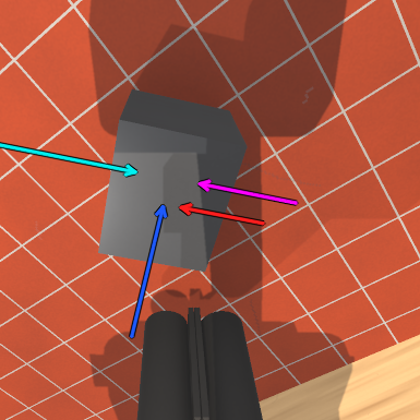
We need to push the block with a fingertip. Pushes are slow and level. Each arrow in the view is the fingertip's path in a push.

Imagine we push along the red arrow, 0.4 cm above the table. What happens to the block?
It slides, and turns clockwise by about 45° (seen from above).
